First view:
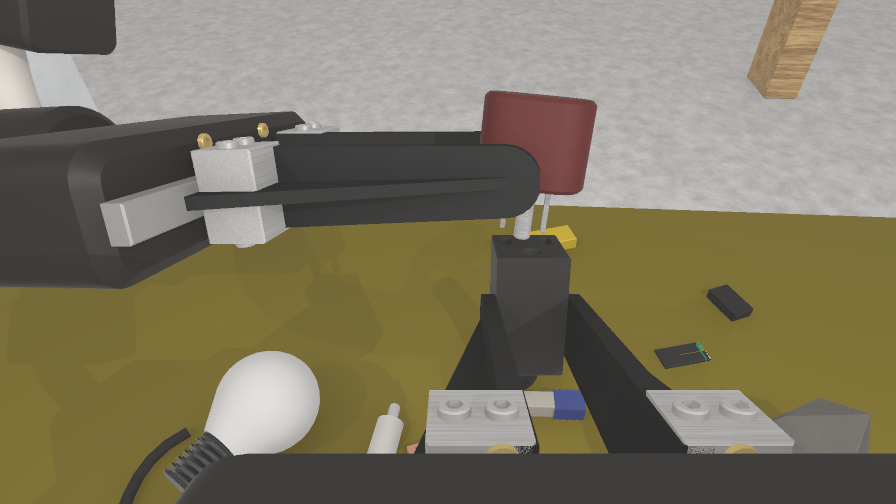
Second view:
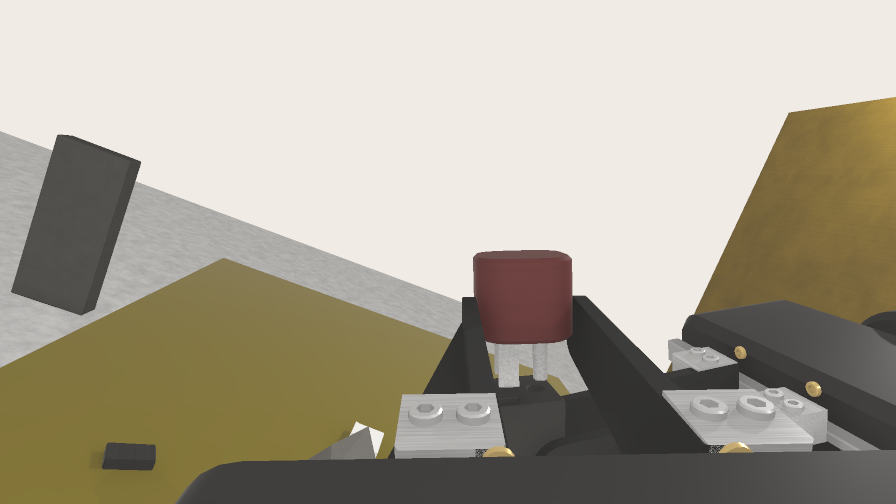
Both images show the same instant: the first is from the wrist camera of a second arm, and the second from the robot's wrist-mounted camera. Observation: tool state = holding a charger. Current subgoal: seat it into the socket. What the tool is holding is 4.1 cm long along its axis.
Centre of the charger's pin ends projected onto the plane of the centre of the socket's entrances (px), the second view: (522, 392)
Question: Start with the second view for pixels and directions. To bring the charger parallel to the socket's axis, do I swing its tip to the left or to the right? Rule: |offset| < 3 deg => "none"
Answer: none
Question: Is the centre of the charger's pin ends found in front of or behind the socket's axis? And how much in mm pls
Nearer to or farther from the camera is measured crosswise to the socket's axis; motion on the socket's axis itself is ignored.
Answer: In front, 2 mm
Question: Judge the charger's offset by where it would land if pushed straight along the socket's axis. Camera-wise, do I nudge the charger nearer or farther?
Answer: farther
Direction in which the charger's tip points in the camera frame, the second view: [0.03, 1.00, 0.09]
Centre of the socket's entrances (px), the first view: (528, 245)
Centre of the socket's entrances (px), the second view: (518, 389)
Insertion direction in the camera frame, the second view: [0.02, 0.98, 0.18]
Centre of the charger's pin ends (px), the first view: (521, 232)
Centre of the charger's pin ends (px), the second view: (522, 379)
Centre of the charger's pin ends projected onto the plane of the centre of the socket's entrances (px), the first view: (521, 246)
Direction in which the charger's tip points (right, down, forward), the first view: [-0.09, 0.94, 0.33]
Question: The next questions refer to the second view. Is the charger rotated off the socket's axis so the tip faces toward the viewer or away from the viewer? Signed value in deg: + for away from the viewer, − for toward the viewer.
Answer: -5
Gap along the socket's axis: 4 mm
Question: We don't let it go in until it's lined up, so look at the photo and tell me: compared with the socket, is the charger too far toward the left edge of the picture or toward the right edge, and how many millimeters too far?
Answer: Toward the right edge, 1 mm
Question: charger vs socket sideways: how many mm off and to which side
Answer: 1 mm, right
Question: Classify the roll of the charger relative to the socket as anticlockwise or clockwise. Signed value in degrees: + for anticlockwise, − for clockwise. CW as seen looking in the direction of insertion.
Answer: -9
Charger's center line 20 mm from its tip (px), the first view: (530, 168)
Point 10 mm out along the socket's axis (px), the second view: (518, 361)
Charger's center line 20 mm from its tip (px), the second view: (521, 319)
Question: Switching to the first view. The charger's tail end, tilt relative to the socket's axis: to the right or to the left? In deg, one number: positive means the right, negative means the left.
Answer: 5
